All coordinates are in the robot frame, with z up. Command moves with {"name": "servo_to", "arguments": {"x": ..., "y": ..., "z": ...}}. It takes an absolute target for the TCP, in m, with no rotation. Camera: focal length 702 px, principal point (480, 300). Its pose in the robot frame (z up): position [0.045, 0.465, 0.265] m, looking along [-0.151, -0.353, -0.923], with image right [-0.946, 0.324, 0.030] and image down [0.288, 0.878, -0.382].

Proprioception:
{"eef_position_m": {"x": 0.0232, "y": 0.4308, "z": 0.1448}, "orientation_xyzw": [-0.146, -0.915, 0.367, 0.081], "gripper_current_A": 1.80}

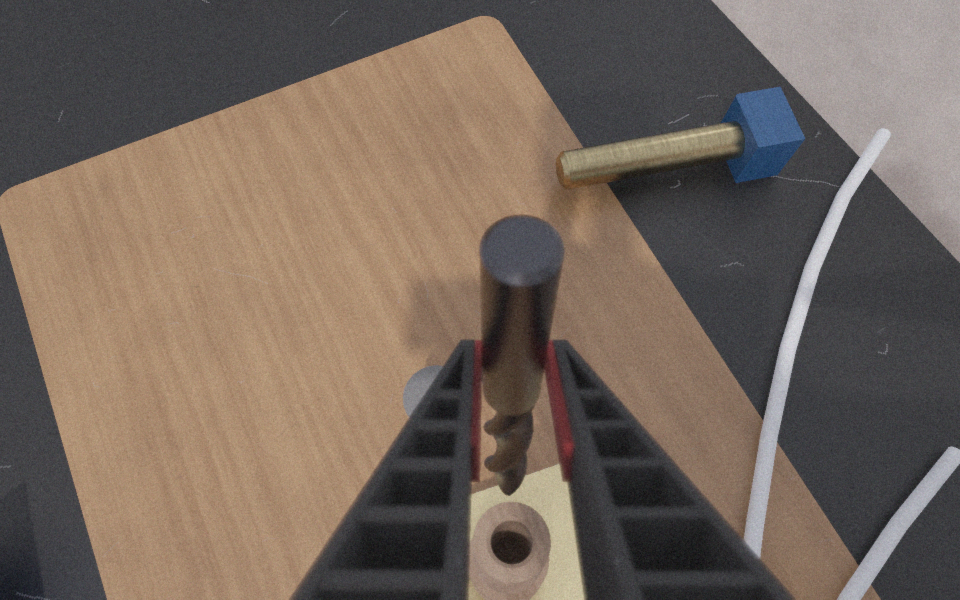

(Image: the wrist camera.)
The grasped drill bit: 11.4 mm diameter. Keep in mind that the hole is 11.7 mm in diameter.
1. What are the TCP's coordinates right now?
{"x": 0.0232, "y": 0.4308, "z": 0.1448}
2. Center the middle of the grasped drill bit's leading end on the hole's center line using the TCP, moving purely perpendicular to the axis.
{"name": "servo_to", "arguments": {"x": 0.0265, "y": 0.4462, "z": 0.1464}}
